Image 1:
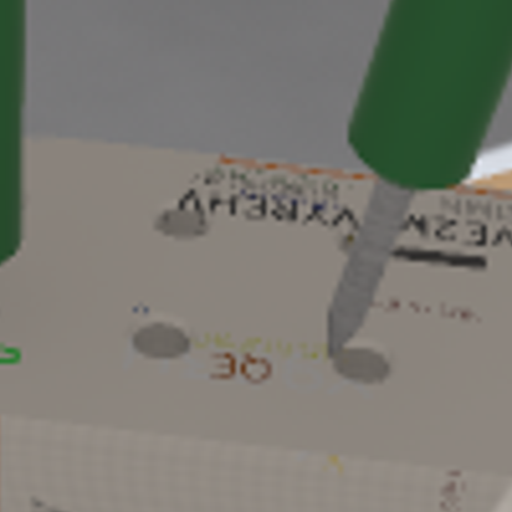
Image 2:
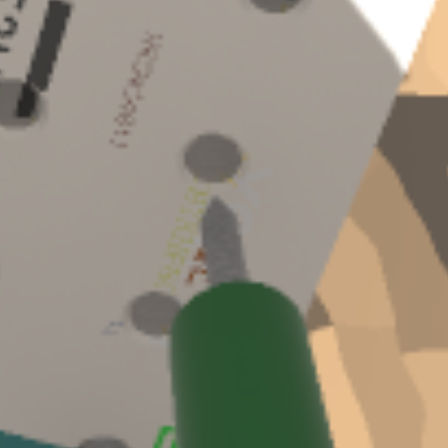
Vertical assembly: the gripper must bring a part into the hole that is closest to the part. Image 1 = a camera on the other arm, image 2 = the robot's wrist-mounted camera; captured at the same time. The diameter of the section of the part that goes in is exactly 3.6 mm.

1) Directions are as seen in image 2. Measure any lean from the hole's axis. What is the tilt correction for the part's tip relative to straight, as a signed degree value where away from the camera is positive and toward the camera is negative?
-8°

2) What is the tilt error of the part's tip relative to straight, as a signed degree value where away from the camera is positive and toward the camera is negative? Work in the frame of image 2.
+8°

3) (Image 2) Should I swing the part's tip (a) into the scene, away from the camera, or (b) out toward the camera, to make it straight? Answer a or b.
b

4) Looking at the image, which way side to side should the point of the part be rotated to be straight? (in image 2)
Right

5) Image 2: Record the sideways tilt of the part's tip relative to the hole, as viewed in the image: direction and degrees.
Left, 6°

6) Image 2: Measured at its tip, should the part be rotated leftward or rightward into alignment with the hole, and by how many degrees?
Rightward, 6°

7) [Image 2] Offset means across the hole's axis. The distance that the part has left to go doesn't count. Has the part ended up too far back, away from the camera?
Yes

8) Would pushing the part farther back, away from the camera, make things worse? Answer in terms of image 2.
Yes
